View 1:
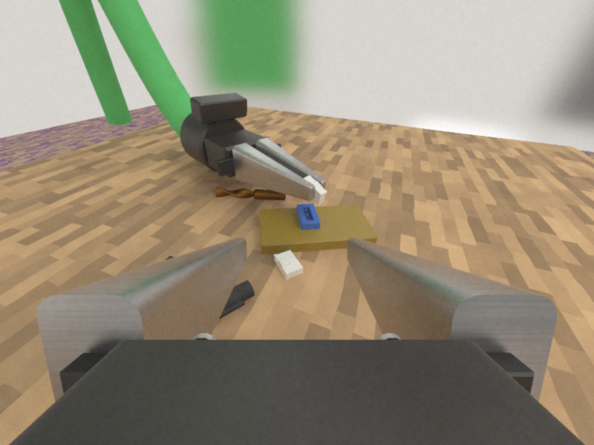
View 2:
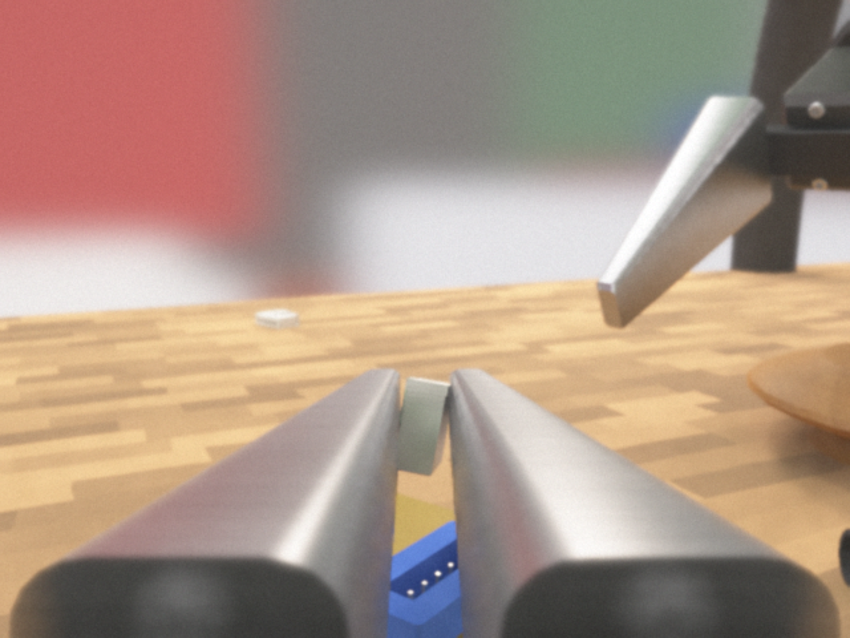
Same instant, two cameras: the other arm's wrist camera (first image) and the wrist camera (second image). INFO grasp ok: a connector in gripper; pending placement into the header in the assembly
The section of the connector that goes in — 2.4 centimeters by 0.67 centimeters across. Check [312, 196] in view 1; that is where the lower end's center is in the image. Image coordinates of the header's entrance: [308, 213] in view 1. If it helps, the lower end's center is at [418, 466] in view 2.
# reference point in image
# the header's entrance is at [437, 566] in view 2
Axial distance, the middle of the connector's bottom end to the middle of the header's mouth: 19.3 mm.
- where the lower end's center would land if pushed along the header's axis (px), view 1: [311, 212]
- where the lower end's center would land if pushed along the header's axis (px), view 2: [419, 562]
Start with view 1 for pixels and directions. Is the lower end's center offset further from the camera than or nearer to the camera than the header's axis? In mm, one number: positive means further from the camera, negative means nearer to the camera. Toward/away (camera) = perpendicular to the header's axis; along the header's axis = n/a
+2
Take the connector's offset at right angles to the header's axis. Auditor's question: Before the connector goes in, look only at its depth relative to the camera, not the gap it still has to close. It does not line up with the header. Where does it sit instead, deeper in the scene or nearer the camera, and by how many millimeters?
Deeper in the scene, 2 mm
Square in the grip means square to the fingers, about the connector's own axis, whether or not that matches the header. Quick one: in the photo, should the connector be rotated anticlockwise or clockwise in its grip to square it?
It should be rotated anticlockwise in its grip.
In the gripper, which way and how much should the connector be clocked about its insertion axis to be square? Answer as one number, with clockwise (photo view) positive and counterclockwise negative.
-5.7°
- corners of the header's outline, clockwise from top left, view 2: [381, 587], [458, 537], [489, 547], [413, 600]
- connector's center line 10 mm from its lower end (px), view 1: [314, 189]
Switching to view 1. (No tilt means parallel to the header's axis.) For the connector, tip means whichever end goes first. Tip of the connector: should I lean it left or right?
Right.
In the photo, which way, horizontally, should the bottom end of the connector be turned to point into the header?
Right
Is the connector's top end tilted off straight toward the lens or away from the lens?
Toward the lens, 17.2 degrees.
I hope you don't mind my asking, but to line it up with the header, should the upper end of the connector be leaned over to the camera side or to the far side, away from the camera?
Far side
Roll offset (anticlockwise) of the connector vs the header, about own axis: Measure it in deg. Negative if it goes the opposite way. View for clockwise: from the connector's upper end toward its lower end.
+29.9
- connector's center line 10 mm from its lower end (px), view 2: [428, 412]
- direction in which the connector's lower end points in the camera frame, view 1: [-0.08, 0.58, 0.81]
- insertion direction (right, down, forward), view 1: [-0.04, 0.80, 0.60]
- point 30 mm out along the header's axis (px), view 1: [310, 187]
